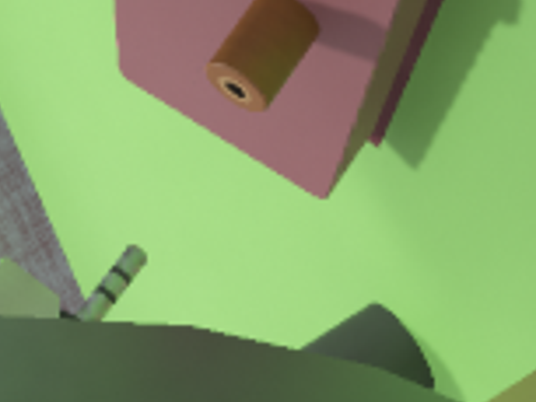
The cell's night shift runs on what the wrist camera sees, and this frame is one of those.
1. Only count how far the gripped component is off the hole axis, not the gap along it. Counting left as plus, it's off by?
-2.3 mm

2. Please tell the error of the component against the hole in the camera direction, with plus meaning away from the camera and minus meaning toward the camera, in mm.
-10.8 mm

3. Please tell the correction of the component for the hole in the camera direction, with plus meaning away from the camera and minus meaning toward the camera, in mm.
+10.8 mm

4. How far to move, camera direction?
10.8 mm away from the camera.
